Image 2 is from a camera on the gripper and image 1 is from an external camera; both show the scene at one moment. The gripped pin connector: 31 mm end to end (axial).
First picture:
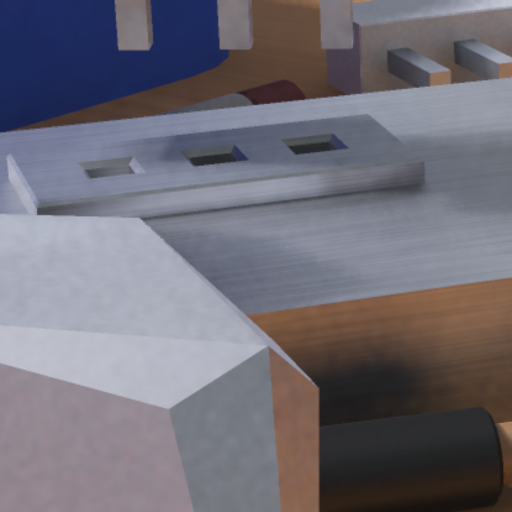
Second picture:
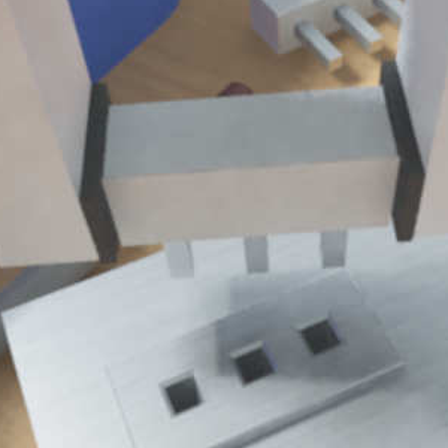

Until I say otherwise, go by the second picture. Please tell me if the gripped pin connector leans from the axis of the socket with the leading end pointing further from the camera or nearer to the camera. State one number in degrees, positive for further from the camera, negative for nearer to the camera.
0.0

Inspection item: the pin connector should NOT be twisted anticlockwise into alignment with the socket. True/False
False

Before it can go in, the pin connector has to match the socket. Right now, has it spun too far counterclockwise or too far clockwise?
clockwise

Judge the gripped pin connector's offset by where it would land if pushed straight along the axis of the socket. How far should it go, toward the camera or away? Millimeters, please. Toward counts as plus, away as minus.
+12.4 mm

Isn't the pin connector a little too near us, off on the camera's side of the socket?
No
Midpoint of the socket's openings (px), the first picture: x=214, y=155
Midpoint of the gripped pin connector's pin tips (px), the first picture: x=236, y=45
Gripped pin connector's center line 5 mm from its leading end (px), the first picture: x=234, y=4
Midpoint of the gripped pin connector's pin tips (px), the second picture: x=257, y=263
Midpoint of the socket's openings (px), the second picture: x=253, y=363
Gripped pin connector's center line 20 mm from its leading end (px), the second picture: x=251, y=184
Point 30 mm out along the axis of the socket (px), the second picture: x=243, y=257
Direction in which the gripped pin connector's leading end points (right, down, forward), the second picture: [0.06, 0.62, 0.78]
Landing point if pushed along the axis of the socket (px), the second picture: x=259, y=295
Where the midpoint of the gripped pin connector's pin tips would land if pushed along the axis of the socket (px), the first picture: x=240, y=124
